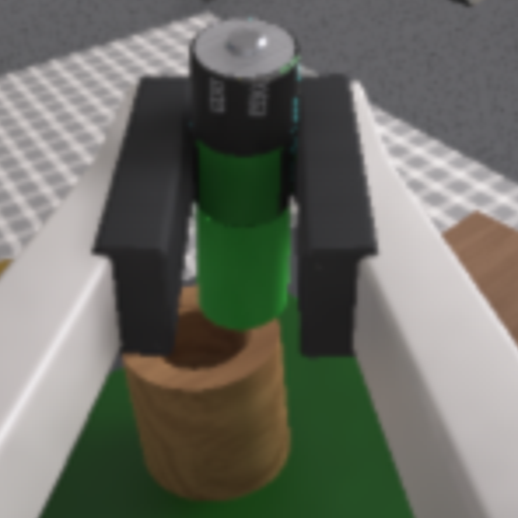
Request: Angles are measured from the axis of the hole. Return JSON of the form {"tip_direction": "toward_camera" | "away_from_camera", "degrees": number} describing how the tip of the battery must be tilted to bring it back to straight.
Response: {"tip_direction": "toward_camera", "degrees": 11}
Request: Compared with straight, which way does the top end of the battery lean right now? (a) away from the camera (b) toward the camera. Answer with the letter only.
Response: b
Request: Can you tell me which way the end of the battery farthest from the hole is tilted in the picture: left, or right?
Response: Right
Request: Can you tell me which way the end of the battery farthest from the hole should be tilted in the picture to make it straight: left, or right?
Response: Left
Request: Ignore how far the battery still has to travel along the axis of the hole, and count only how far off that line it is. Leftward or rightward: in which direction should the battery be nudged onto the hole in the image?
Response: Leftward
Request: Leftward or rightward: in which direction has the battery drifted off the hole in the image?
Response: Rightward
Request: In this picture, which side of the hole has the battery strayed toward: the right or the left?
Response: It has strayed toward the right.
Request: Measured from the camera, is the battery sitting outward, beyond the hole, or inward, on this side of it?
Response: Inward
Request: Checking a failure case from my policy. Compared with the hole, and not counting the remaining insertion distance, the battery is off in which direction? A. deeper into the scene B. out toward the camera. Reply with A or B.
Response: B
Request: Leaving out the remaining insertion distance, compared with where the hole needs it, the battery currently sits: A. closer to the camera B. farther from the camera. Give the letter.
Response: A
